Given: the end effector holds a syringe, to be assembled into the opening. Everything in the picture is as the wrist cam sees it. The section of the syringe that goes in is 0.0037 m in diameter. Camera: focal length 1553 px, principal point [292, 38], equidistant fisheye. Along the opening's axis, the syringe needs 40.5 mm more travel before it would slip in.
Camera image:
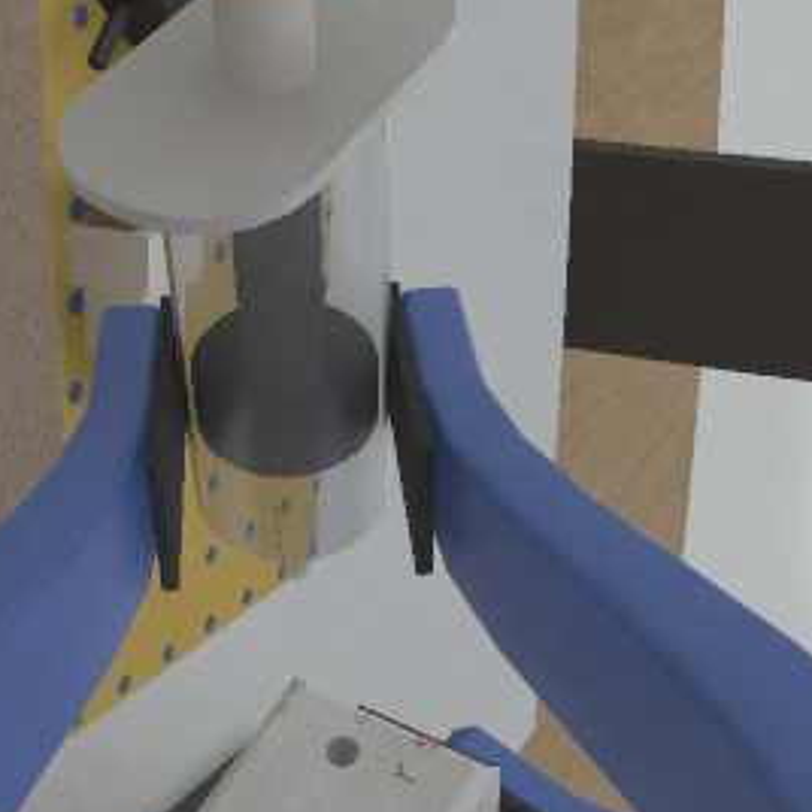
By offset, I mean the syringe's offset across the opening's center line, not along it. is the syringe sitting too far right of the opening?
no
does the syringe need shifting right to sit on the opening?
yes
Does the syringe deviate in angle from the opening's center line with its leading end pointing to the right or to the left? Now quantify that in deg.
4° left
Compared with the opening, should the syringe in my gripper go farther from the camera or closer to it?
It should go closer to the camera.
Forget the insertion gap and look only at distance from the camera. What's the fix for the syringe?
Move it toward the camera.
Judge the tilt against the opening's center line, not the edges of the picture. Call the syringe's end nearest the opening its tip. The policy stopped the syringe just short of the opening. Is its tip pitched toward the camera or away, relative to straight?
Its tip is pitched toward the camera.
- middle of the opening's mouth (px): [342, 751]
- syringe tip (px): [297, 569]
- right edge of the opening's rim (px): [359, 748]
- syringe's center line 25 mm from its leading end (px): [287, 408]
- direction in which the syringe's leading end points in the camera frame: [0.04, 0.83, 0.56]
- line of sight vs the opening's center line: 27°
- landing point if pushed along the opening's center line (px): [331, 743]
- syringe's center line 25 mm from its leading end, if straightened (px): [268, 420]
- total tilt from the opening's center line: 5°
